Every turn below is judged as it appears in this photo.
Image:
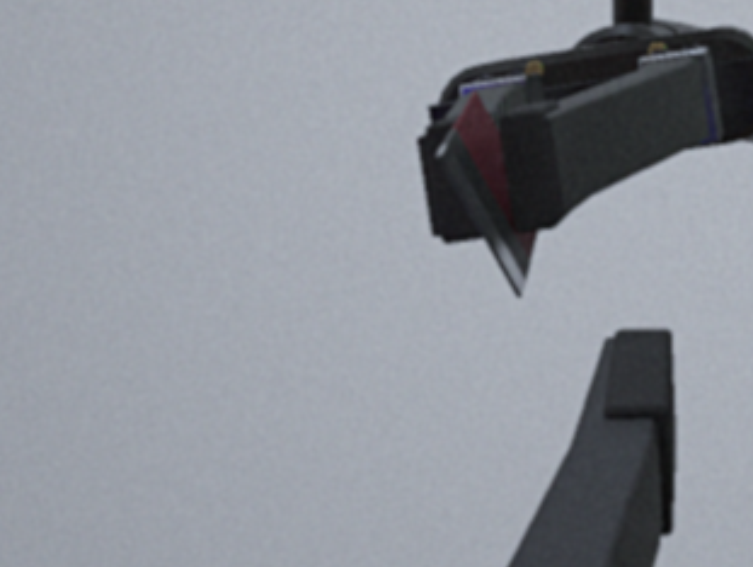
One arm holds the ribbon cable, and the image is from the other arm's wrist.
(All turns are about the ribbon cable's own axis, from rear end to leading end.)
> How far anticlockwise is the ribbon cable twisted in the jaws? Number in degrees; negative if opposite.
14.9

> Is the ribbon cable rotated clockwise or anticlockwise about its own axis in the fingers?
anticlockwise
